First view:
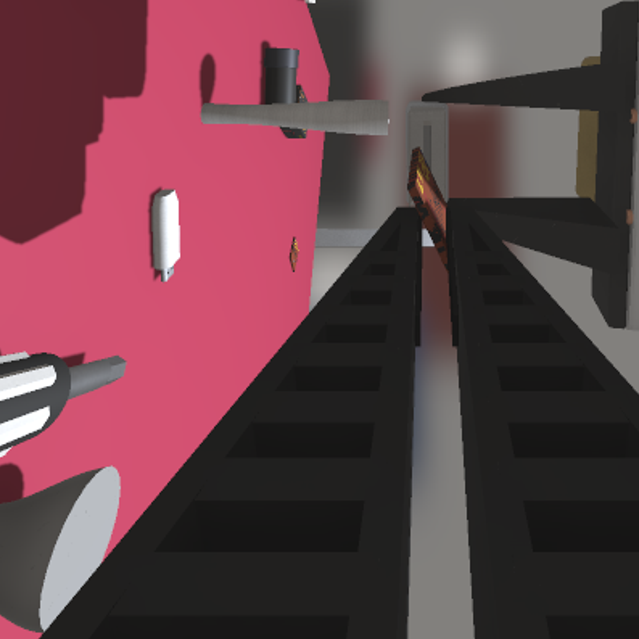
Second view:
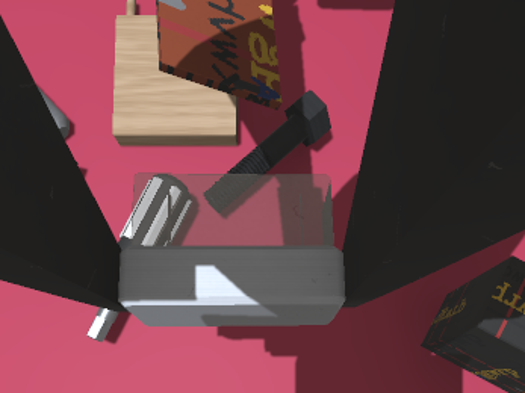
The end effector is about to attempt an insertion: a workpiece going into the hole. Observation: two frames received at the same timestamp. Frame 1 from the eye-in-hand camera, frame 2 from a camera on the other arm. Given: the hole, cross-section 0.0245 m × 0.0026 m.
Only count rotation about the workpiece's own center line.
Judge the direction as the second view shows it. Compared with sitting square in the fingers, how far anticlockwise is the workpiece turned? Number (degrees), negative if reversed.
-25
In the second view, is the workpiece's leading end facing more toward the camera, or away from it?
toward
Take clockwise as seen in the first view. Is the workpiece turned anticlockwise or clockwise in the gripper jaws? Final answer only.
anticlockwise
